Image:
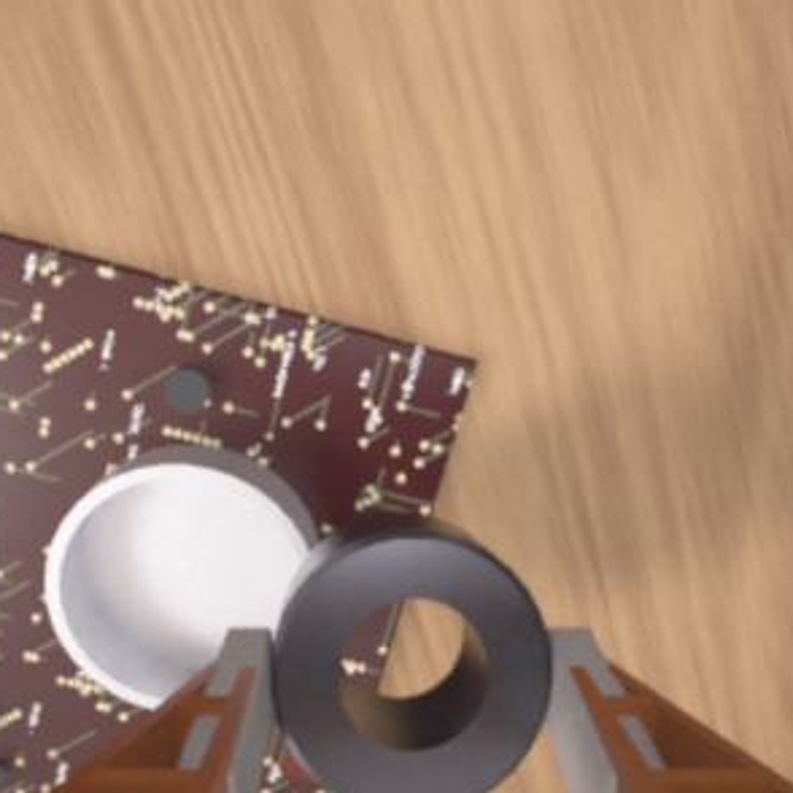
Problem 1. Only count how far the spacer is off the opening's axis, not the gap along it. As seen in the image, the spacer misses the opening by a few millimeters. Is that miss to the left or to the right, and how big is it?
To the right, 34.3 mm
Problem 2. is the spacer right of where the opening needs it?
yes
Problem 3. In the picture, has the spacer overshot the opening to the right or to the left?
It has overshot to the right.
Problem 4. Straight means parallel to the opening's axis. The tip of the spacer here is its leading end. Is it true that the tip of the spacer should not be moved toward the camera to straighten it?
No
